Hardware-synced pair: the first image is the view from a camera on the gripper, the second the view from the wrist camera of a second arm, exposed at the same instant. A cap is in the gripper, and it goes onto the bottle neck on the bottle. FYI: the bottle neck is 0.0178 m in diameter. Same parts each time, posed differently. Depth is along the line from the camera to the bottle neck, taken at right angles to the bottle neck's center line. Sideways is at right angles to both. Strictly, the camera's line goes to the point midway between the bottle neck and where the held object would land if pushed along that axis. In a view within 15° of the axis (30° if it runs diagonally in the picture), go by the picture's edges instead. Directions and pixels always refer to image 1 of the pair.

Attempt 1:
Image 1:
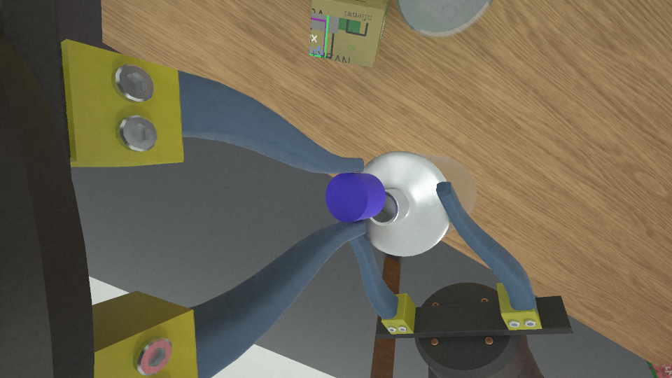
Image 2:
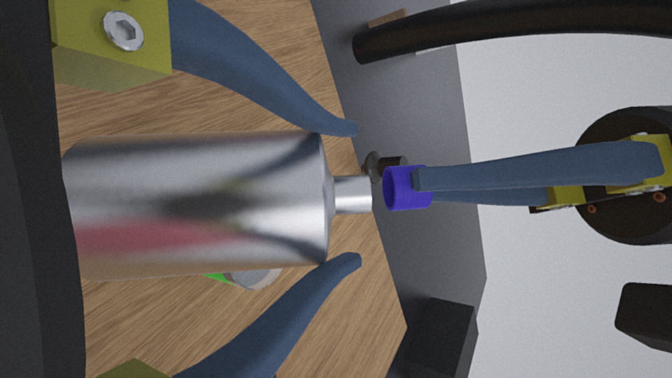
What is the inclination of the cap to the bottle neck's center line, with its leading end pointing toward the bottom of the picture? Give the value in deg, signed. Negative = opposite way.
2.2

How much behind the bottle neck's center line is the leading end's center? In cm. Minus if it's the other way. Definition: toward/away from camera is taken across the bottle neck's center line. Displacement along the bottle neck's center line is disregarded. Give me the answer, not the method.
0.2

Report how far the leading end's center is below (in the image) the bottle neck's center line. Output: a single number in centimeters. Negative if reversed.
-0.8
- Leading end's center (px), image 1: [365, 195]
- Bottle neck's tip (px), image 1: [381, 208]

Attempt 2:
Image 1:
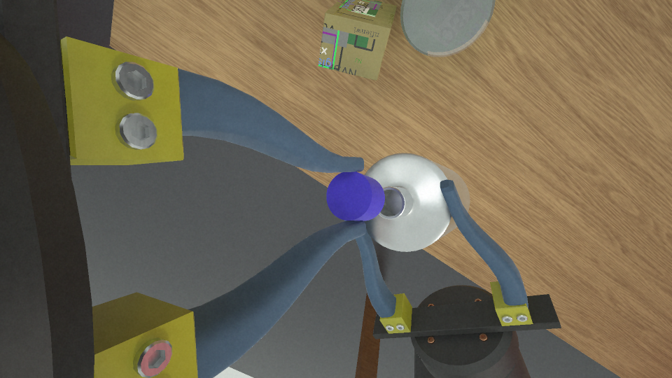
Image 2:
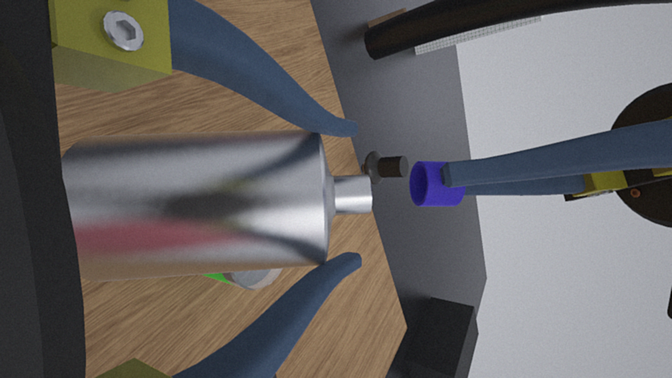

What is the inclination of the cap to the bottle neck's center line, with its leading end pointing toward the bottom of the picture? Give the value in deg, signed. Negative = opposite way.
4.8

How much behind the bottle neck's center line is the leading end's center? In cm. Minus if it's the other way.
0.4

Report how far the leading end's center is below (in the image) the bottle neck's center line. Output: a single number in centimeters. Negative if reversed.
-0.3
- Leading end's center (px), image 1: [363, 198]
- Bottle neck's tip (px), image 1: [389, 203]

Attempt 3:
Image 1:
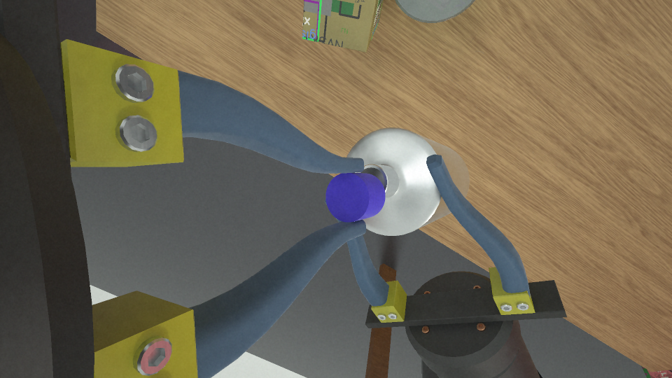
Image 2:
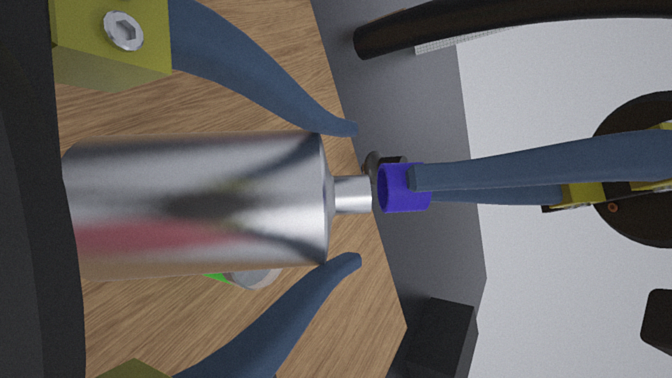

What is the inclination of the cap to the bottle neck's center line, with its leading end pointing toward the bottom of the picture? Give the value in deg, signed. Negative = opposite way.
0.0

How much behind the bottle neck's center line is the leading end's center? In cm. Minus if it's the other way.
0.1

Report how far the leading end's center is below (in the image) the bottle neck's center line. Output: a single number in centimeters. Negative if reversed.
0.6
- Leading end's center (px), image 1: [364, 195]
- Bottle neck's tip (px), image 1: [370, 182]

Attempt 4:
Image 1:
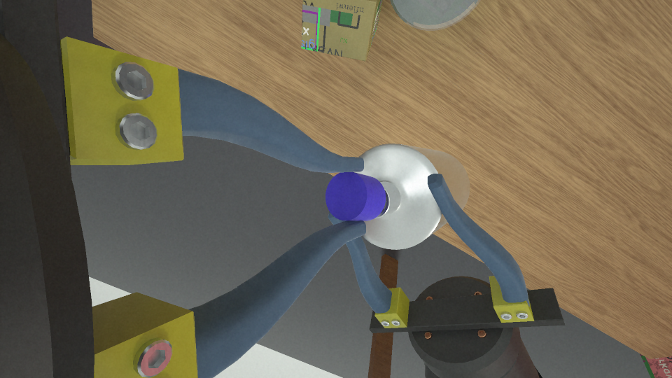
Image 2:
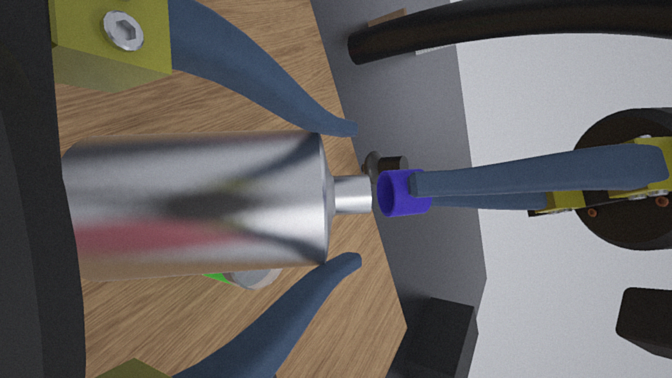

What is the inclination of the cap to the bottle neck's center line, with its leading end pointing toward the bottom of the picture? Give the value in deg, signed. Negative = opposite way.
9.5

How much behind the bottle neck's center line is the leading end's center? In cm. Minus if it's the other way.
-0.1

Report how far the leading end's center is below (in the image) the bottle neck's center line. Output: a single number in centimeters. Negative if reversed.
-0.2
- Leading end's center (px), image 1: [365, 198]
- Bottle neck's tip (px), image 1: [372, 200]

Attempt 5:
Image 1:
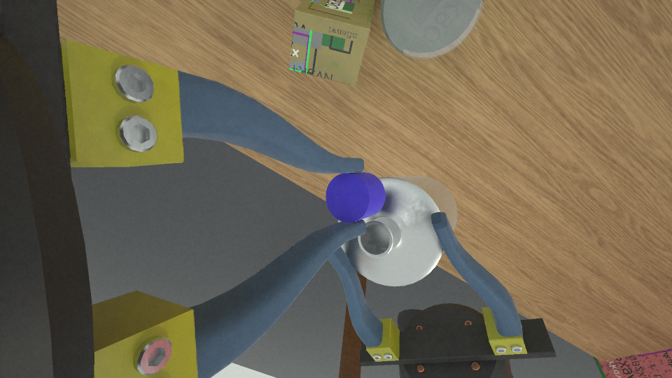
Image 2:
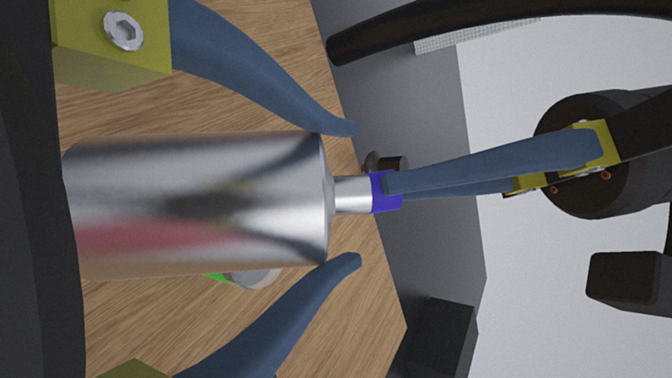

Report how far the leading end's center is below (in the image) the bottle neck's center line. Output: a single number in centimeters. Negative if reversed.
-2.2
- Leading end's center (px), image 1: [364, 194]
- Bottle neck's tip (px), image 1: [374, 239]

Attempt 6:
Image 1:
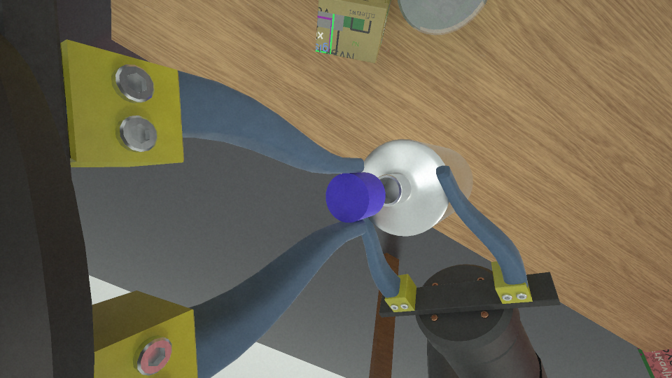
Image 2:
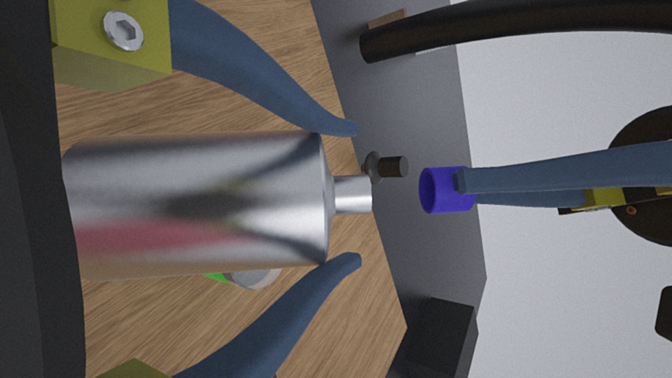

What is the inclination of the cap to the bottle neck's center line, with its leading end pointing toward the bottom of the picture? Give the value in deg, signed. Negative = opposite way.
0.0

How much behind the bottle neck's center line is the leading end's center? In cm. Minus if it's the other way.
0.0

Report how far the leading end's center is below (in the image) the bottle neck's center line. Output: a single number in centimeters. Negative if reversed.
0.0
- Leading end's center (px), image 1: [364, 194]
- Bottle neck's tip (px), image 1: [386, 190]
